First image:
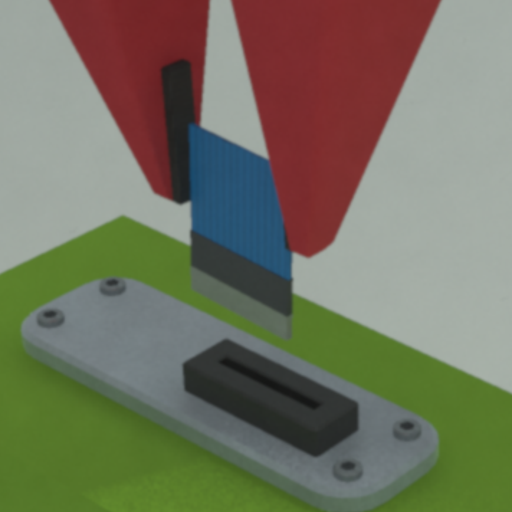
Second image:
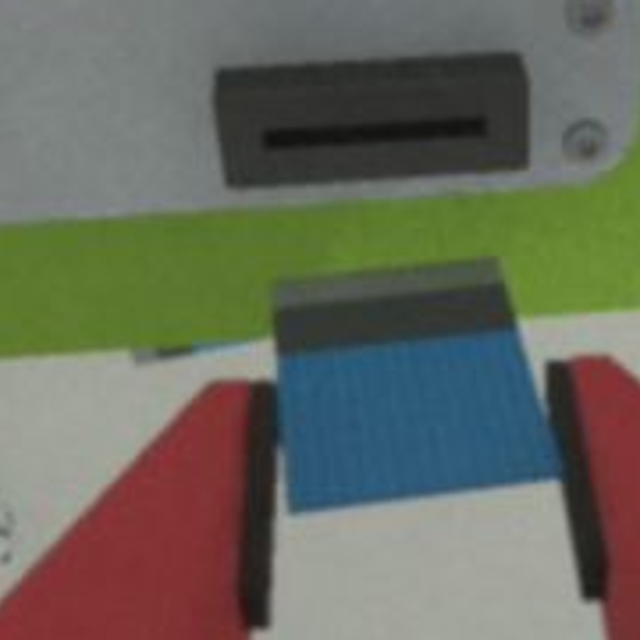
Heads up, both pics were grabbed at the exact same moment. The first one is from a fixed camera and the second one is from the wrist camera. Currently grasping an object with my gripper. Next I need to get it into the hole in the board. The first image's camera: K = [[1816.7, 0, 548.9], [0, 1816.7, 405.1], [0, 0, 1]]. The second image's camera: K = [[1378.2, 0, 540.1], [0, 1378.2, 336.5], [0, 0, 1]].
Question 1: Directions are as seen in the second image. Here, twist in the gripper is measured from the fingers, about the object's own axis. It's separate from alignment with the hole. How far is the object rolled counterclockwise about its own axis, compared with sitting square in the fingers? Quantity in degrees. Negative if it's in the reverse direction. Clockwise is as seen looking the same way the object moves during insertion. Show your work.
Across its leading end, its midline runs from (270,284) to (497,260)
Square in the fingers, that would run from (270,284) to (497,260)
So it's rolled about 0°
So: 0

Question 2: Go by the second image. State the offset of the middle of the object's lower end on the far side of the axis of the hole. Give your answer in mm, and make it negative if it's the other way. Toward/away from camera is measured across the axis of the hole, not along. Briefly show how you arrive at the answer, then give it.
The second image: leading end at (385,272), hole at (375,135)
The first image: leading end at (240,313), hole at (269,381)
Let g be the gap along the axis, d the offset away from the second image's camera, and s the offset to the right in the second image
s ≈ -0.2 mm
In the second image it looks 11.2 mm out along the axis: 0.49 g + 0.87 d = 11.2
In the first image it looks 10.0 mm out along the axis: 0.83 g - 0.4 d - 0.39 s = 10.0
Solving: g = 14.3 mm, d = 4.8 mm
So: 4.8

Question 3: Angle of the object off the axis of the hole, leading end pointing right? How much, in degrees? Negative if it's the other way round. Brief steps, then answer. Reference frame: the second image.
Leading end at (385,272)
20 mm back along its center line: (414,429)
If it were straight, that would be at (398,432)
The difference has a component of 16.1 px right
At about 14.12 px/mm, that's 16.1 / 14.12 = 1.1 mm
Its back end leans asin(1.1 / 20) = 3° that way, so its leading end points left
So: -3

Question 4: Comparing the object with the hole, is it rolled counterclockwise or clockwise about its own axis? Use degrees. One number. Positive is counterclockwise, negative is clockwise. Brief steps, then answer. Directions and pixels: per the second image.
Across its leading end, its midline runs from (270,284) to (497,260)
Matched to the hole, that would run from (270,284) to (497,260)
So it's rolled about 0°
So: 0
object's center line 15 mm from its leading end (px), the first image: (240,222)
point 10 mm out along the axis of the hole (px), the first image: (266,324)
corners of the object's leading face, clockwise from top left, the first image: (191,289), (196,286), (291,337), (286,340)
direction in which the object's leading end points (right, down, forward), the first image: [-0.10, 0.80, 0.59]
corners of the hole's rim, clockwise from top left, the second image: (262,132), (486,118), (486,137), (264,151)
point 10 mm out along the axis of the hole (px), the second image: (381,194)
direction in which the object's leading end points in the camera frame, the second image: [-0.19, -0.60, 0.78]
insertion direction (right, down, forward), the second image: [-0.14, -0.60, 0.78]
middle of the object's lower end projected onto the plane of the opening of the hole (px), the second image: (377,183)
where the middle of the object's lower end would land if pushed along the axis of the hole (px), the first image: (245,395)

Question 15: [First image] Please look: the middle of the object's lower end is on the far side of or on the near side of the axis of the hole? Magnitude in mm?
3.3 mm to the near side

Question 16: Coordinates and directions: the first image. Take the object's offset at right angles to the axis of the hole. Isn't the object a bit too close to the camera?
Yes
